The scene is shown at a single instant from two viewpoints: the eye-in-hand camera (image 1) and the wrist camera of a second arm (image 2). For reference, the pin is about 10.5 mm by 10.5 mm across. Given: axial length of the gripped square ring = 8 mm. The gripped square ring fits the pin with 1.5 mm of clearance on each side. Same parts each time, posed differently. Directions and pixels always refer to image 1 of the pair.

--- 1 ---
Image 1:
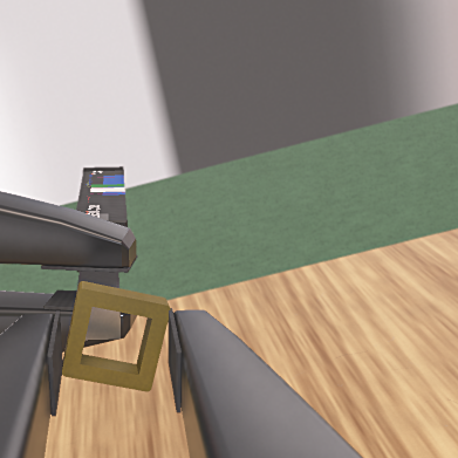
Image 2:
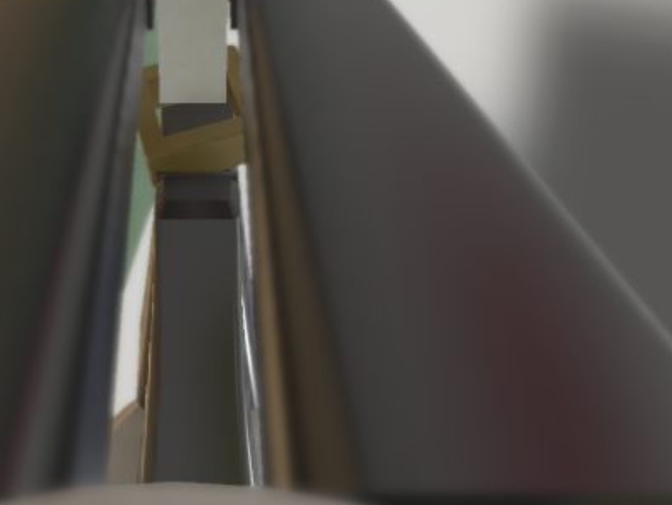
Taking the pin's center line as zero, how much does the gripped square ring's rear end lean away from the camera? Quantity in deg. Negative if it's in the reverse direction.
-6.5
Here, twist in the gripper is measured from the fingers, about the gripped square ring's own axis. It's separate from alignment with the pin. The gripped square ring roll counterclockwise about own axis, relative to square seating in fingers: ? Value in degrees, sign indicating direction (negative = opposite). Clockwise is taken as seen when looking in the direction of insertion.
-13.9
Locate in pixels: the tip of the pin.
[98, 319]
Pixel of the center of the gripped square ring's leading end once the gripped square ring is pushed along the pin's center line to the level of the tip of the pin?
[114, 319]
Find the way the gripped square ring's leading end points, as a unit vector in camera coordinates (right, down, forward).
[-0.08, -0.28, 0.96]
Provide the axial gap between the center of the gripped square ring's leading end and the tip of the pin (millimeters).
8 mm

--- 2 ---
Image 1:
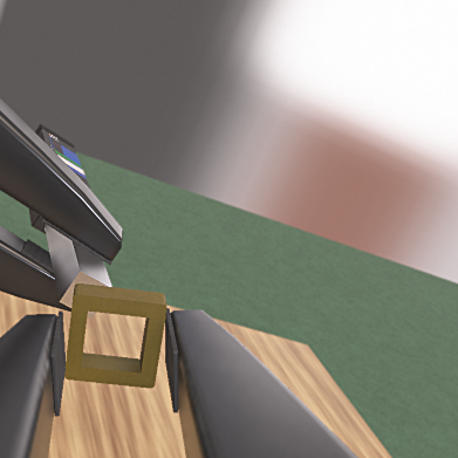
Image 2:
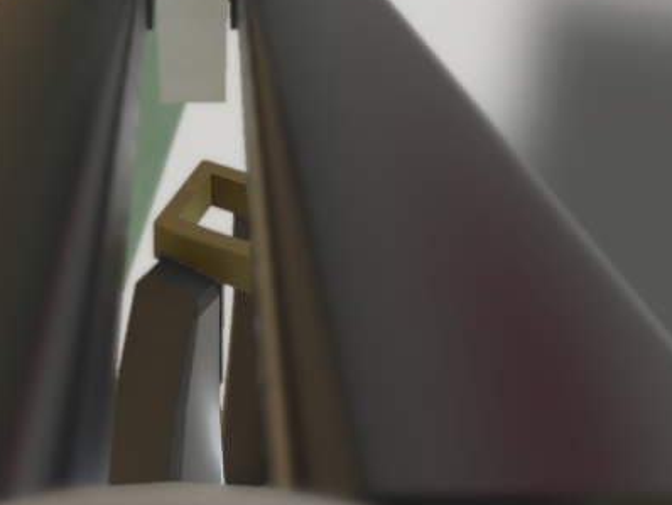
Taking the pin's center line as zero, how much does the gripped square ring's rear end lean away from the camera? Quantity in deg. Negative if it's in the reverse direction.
-7.2
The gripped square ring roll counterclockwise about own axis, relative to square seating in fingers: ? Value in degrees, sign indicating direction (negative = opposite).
-8.7
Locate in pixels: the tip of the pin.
[86, 295]
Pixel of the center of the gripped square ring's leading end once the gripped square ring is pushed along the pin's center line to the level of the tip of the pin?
[97, 276]
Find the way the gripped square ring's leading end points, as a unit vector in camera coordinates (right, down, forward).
[-0.03, -0.39, 0.92]
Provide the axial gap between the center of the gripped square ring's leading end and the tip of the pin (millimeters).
30 mm

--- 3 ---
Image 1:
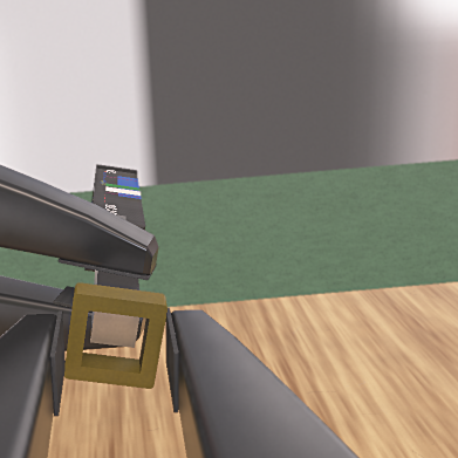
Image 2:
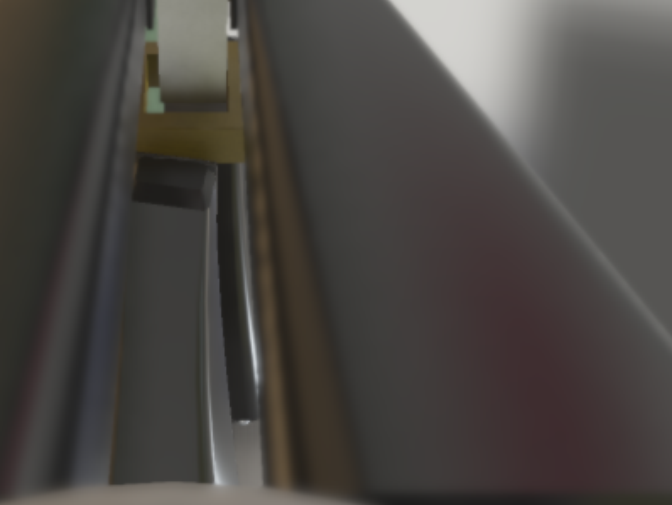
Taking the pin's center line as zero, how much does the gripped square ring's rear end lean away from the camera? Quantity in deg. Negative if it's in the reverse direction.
0.0
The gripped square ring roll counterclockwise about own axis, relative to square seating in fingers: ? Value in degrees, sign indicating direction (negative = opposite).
-9.5
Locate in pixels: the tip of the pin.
[115, 324]
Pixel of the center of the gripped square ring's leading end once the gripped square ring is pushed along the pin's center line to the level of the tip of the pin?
[114, 328]
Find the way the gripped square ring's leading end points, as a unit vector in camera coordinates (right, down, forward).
[-0.03, -0.38, 0.92]
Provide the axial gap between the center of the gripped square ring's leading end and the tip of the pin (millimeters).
0 mm

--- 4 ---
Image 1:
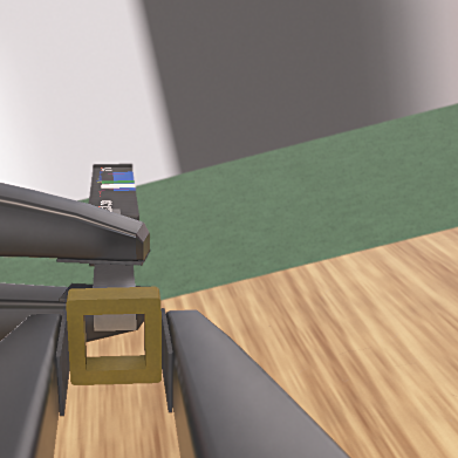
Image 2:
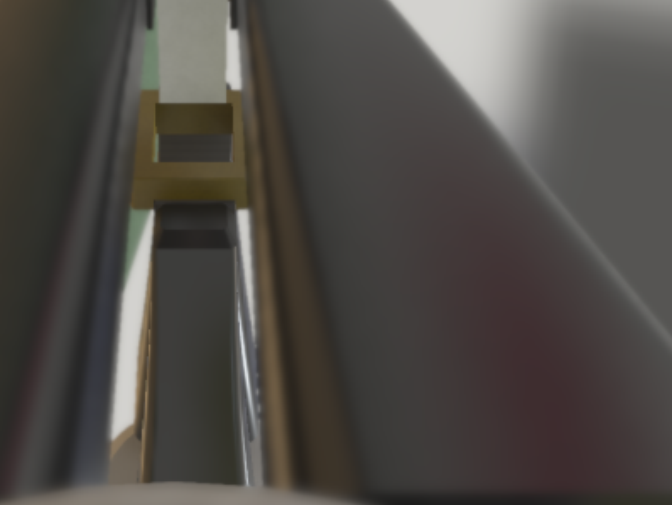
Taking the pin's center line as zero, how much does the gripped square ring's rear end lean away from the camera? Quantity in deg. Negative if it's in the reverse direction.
0.0
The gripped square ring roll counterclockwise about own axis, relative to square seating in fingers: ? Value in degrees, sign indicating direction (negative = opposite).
0.0
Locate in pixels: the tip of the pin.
[114, 310]
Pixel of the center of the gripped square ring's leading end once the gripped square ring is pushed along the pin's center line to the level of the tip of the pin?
[114, 310]
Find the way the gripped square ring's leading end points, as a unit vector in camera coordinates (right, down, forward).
[-0.03, -0.39, 0.92]
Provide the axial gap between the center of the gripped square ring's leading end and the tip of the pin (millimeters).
12 mm
